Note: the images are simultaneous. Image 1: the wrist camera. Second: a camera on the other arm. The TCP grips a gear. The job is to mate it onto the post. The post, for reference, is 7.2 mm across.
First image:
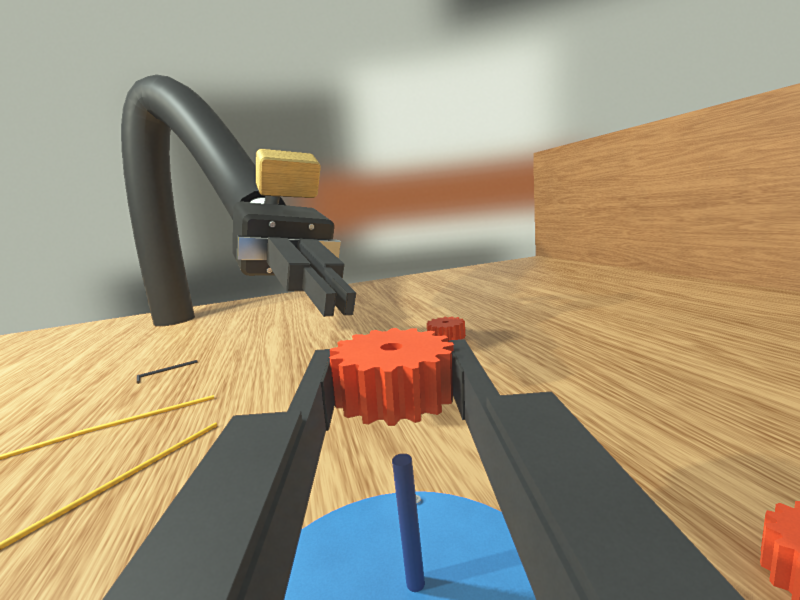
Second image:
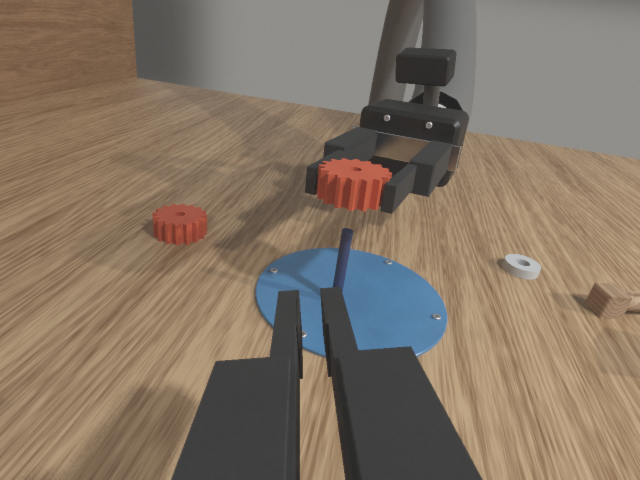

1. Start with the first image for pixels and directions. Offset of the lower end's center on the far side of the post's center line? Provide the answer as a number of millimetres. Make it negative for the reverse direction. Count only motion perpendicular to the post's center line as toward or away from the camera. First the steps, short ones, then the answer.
The first image: lower end at (394, 393), post at (401, 459)
The second image: lower end at (351, 197), post at (347, 230)
Let g be the gap along the axis, d the offset away from the first image's camera, and s the offset to the right in the first image
s ≈ -0.1 mm
In the first image it looks 21.6 mm out along the axis: 0.82 g + 0.57 d = 21.6
In the second image it looks 19.8 mm out along the axis: 0.9 g - 0.41 d + 0.12 s = 19.8
Solving: g = 23.7 mm, d = 3.8 mm
Final answer: 3.8
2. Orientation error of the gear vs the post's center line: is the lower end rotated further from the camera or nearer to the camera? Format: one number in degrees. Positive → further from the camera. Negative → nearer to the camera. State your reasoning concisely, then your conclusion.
If it were straight, the gear would be seen about 64° from end-on
It's seen about 64° from end-on
Its top leans 64 - 64 = 0°
Final answer: 0
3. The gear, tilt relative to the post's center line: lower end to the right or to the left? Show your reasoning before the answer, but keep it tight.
Lower end at (394, 393)
10 mm back along its center line: (392, 367)
If it were straight, that would be at (391, 367)
The difference has a component of 1.1 px to the right
At about 2.88 px/mm, that's 1.1 / 2.88 = 0.4 mm
Its top leans asin(0.4 / 10) = 2° that way, so its lower end points to the left
Final answer: left
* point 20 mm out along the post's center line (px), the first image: (396, 408)
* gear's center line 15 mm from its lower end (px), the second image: (354, 173)
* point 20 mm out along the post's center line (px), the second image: (352, 201)
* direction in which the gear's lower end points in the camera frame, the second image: [-0.09, 0.89, 0.44]
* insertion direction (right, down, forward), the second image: [-0.12, 0.88, 0.46]
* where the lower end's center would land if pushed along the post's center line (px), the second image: (345, 232)
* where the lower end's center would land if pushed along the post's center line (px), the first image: (401, 453)
